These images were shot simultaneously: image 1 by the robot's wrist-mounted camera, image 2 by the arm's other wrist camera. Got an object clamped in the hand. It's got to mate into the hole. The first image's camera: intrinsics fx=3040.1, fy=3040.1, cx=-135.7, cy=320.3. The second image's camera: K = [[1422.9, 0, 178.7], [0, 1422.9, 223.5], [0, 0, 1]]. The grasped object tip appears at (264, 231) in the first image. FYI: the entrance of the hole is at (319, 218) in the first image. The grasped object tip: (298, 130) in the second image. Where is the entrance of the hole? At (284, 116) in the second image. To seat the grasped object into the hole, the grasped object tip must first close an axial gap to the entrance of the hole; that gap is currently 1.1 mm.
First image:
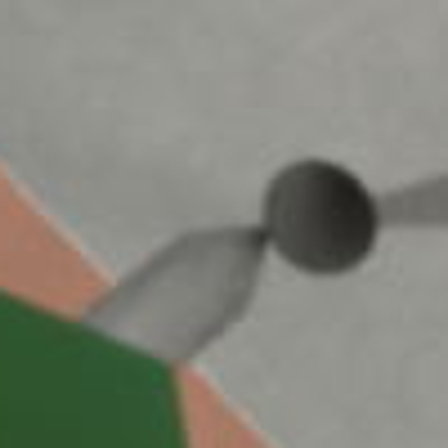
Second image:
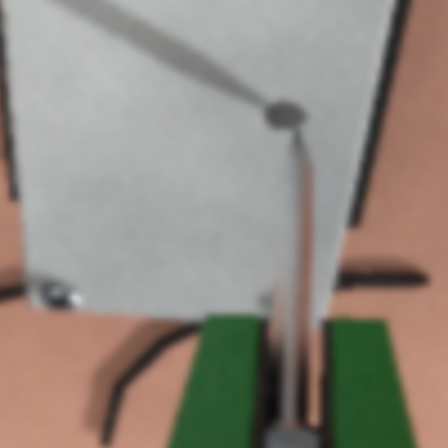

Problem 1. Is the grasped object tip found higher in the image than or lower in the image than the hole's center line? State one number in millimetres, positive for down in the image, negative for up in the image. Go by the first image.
0.7
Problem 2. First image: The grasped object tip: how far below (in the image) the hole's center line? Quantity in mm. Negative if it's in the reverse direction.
0.7
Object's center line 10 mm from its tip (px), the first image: (179, 300)
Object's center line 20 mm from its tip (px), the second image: (294, 256)
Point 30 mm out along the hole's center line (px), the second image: (278, 308)
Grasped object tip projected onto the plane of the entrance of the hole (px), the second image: (298, 124)
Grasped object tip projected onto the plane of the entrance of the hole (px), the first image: (272, 223)
